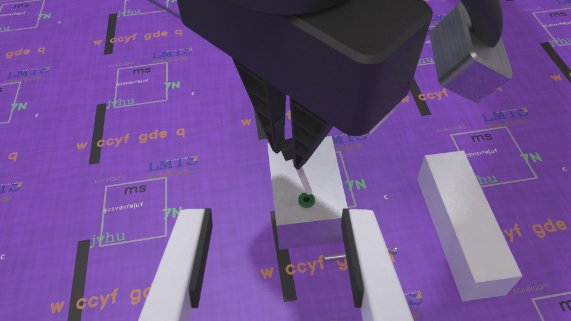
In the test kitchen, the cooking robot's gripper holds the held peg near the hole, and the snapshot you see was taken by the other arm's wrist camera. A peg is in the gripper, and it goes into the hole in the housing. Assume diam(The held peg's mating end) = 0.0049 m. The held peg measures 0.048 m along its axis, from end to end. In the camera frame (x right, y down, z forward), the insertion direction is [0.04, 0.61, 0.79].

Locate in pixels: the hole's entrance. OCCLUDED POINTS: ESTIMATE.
(306, 199)
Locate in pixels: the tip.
(309, 192)
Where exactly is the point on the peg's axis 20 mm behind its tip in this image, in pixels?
(301, 172)
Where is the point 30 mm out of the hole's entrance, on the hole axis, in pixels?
(306, 176)
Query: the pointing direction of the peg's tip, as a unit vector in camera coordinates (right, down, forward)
[0.33, 0.74, 0.59]
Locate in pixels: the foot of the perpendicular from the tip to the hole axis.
(306, 195)
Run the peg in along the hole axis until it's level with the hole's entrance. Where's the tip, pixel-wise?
(309, 196)
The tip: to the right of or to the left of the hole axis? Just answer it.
Right
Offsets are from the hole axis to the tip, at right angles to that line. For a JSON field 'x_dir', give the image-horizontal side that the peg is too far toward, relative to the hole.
right
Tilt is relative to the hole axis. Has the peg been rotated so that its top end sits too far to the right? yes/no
no
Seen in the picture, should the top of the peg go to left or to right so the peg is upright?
right
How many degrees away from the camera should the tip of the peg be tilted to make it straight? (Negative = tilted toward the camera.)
13.2°
